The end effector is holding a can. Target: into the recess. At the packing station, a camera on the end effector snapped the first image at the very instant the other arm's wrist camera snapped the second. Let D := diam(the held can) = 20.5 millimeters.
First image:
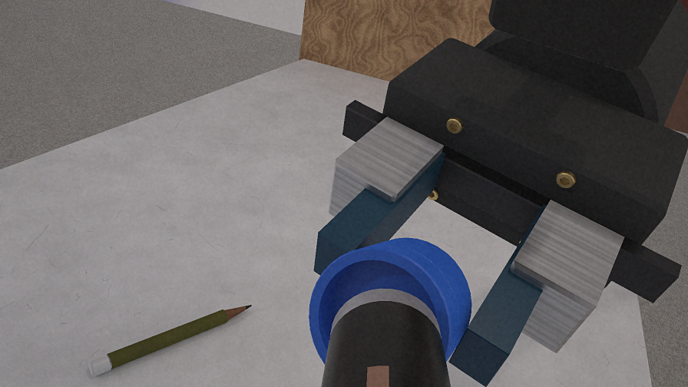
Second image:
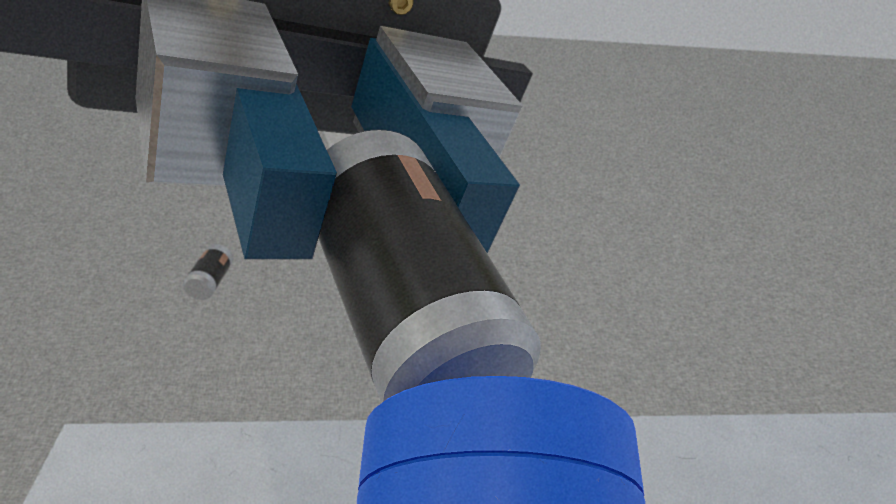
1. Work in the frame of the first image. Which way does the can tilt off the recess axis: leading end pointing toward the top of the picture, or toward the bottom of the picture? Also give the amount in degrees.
17° up
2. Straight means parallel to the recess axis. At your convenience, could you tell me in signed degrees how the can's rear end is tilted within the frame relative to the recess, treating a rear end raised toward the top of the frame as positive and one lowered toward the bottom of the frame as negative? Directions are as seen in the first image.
-17°
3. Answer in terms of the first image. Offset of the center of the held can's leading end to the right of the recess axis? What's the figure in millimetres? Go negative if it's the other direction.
3.6
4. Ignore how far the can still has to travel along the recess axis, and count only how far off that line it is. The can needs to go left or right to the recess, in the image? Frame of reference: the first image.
Left
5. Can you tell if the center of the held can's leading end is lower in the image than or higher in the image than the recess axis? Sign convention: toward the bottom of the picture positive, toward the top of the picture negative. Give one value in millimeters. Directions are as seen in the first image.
0.1
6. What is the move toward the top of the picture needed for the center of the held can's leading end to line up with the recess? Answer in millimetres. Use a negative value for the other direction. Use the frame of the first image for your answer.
0.1
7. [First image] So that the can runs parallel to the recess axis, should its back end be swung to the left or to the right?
Left
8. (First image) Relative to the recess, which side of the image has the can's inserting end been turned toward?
Left
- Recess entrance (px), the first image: (375, 323)
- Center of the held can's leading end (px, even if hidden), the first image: (385, 331)
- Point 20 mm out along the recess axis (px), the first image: (334, 352)
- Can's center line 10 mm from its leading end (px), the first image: (385, 363)
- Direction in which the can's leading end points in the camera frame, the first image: [0.07, -0.31, 0.95]
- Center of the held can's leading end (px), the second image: (471, 391)
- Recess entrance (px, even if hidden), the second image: (498, 432)
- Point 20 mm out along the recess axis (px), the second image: (497, 288)
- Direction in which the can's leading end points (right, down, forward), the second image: [0.37, 0.65, -0.66]
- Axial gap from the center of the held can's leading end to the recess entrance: 4.4 mm
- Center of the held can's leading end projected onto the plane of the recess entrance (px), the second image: (470, 427)
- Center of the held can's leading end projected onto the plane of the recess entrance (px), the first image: (392, 325)
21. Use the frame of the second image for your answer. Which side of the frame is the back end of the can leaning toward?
Left
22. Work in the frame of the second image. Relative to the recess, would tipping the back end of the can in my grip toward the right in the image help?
Yes
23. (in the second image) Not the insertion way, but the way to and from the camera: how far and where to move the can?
1.6 mm farther from the camera
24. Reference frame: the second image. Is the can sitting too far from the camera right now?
No
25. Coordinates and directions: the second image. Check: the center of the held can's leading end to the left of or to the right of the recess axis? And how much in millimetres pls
3.2 mm left
